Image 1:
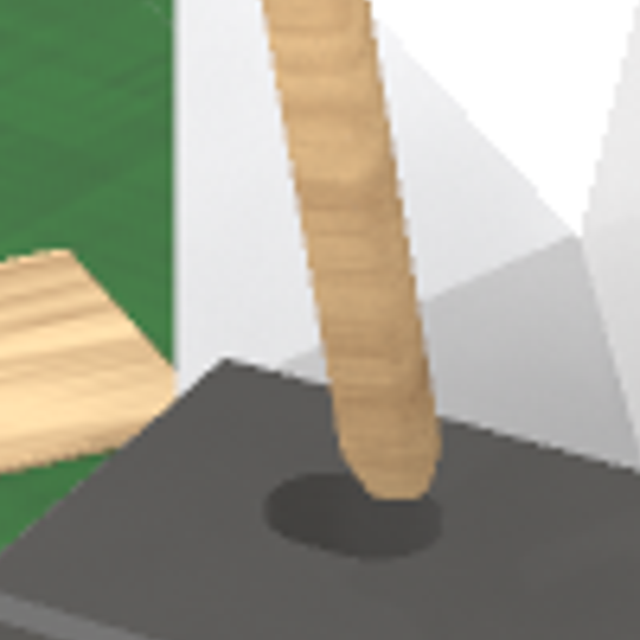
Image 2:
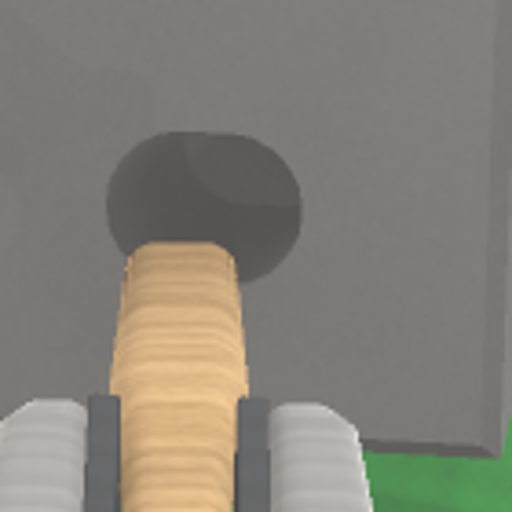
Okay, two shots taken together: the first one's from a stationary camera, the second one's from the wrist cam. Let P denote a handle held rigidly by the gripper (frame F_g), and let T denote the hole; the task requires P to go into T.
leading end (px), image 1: (398, 489)
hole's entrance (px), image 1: (354, 515)
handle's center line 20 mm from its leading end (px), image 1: (362, 277)
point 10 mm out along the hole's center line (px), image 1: (356, 412)
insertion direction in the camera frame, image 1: [0.00, 0.79, 0.62]
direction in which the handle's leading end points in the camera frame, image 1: [0.17, 0.81, 0.56]
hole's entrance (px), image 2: (203, 208)
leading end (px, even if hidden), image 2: (180, 266)
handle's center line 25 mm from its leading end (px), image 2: (179, 329)
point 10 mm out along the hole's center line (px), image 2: (181, 232)
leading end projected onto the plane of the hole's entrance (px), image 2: (182, 264)
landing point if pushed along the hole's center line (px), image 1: (398, 495)
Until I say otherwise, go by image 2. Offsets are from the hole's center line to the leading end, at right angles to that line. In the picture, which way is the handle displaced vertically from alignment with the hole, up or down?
Down
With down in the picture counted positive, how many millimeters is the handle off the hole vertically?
4.8 mm
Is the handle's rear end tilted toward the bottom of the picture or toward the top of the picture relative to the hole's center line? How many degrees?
2° up
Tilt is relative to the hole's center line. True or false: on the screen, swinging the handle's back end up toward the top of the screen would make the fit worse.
True
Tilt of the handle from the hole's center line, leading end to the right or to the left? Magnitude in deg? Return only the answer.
10° left
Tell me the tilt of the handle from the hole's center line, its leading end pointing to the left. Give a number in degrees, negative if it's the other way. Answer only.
10
